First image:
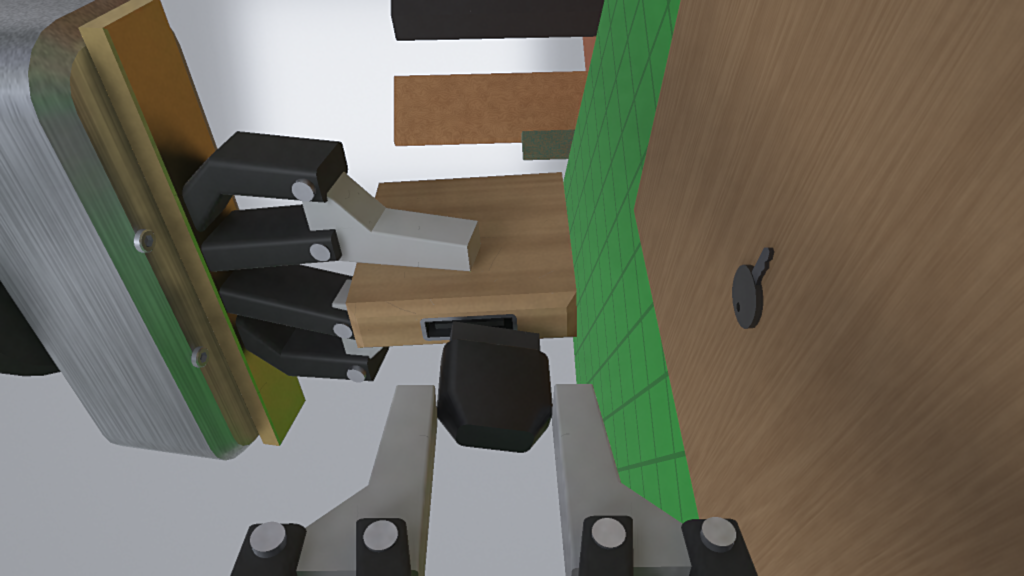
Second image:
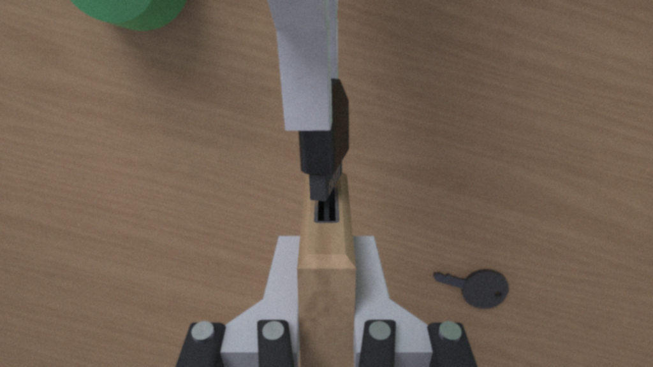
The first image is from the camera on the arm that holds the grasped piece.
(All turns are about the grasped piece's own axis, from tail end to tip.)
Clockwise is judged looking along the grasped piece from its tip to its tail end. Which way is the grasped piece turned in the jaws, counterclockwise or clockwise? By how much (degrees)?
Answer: Counterclockwise, 11 degrees

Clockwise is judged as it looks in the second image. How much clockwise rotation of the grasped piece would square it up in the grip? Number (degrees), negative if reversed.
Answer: -11

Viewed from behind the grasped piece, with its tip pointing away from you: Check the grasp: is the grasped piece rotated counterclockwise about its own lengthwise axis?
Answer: No

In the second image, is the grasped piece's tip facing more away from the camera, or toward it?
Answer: Away

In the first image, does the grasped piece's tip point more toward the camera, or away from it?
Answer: Away
